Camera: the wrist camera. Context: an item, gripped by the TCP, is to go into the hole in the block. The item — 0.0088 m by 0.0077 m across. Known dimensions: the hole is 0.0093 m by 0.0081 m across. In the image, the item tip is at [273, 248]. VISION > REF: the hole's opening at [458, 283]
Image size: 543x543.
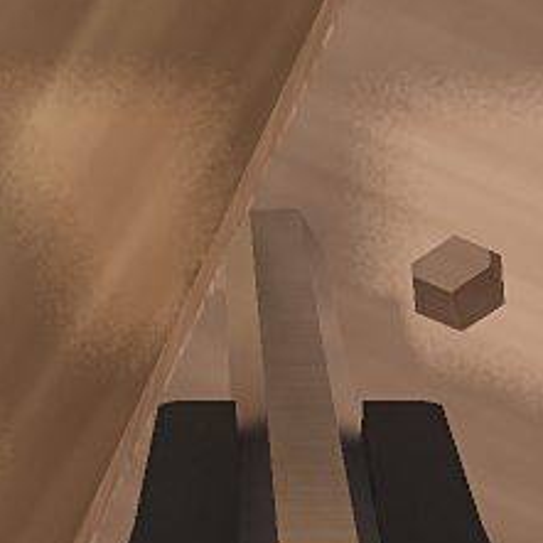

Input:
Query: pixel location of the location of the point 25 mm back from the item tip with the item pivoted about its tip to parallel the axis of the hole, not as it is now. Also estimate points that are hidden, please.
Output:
[272, 352]

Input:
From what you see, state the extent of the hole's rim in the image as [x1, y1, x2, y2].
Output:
[411, 237, 504, 329]

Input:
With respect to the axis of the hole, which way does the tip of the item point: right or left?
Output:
left

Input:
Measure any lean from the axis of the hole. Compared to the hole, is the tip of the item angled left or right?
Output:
Left.

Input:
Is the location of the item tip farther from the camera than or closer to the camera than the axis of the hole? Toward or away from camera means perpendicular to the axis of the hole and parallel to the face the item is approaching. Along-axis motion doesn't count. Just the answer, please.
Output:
closer

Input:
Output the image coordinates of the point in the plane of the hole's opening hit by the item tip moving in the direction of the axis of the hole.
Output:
[273, 247]

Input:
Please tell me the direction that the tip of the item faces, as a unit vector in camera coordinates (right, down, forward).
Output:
[-0.02, -0.26, 0.97]

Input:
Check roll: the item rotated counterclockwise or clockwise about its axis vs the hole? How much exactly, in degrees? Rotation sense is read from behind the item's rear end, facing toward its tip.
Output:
24° counterclockwise

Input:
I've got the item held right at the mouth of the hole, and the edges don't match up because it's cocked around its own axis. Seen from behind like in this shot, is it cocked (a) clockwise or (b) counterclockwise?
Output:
b

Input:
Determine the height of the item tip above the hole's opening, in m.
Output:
0.0003

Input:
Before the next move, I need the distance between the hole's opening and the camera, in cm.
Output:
16.1 cm
